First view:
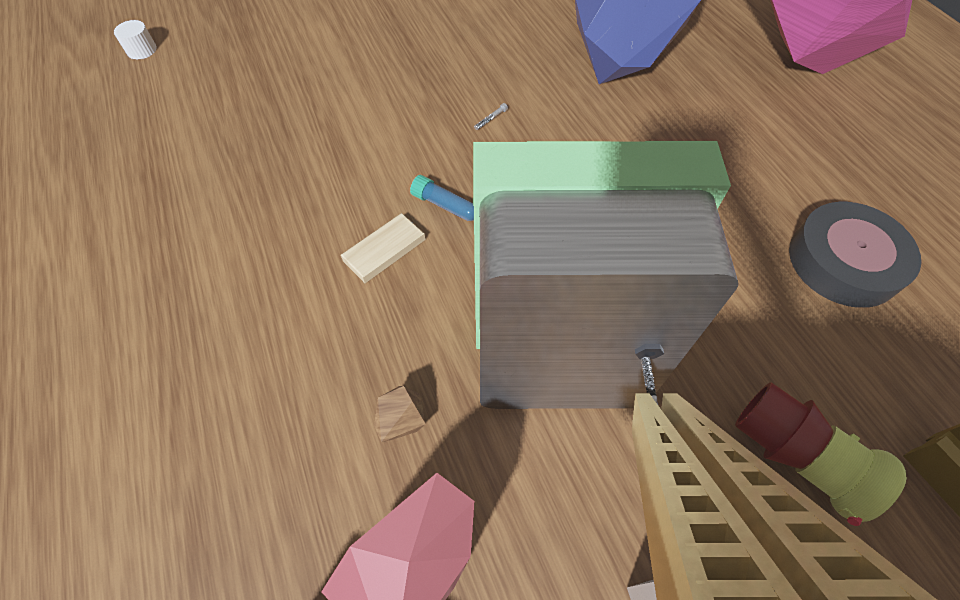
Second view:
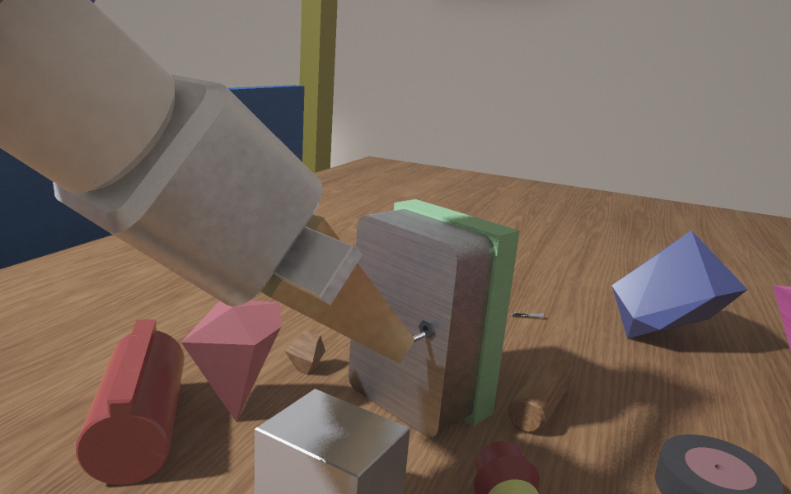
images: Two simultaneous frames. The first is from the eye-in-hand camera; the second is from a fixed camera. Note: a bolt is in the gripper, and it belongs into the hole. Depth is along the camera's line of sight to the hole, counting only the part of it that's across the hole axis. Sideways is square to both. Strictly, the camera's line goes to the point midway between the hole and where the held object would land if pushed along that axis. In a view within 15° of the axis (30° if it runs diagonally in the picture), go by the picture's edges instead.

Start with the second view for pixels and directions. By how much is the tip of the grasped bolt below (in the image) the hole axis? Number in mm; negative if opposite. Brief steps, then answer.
Tip at [423, 335], hole at [425, 329]
Gap along the axis ≈ 0.2 mm
Pushed straight in, it lands at [424, 335]
Its miss has a component of 5.0 px down in the image
Scale that way ≈ 2.06 px/mm
Offset = 5.0 / 2.06 = 2.4 mm
Answer: 2.4

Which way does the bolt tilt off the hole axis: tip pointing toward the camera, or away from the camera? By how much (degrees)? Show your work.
Tip at [423, 335]
10 mm back along its center line: [409, 340]
If it were straight, that would be at [409, 340]
The difference has a component of 0.0 px toward the camera
At about 1.4 px/mm, that's 0.0 / 1.4 = 0.0 mm
Its tail end leans asin(0.0 / 10) = 0° that way
Answer: 0°

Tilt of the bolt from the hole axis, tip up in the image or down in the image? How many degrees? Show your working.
Tip at [423, 335]
10 mm back along its center line: [409, 340]
If it were straight, that would be at [409, 340]
The difference has a component of 0.0 px down in the image
At about 2.11 px/mm, that's 0.0 / 2.11 = 0.0 mm
Its tail end leans asin(0.0 / 10) = 0° that way
Answer: 0°

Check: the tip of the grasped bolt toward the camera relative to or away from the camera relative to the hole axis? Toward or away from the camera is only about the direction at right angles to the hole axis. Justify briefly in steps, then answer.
The second view: tip at [423, 335], hole at [425, 329]
The first view: tip at [645, 358], hole at [649, 354]
Let g be the gap along the axis, d the offset away from the second view's camera, and s the offset downward in the second view
s ≈ 2.4 mm
In the second view it looks 1.8 mm out along the axis: 0.72 g + 0.69 d = 1.8
In the first view it looks -1.6 mm across the axis (right is positive): -0.95 d + 0.3 s = -1.6
Solving: g = 0.2 mm, d = 2.4 mm
Answer: away
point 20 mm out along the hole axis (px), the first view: [660, 413]
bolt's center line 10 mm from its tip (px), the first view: [650, 387]
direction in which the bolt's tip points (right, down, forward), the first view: [-0.01, -0.86, 0.50]
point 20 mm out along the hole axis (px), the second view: [396, 340]
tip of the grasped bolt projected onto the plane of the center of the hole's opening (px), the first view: [645, 358]

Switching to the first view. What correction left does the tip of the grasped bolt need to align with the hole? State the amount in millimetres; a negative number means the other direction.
-1.6

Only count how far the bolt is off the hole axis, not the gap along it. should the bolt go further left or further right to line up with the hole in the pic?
further right
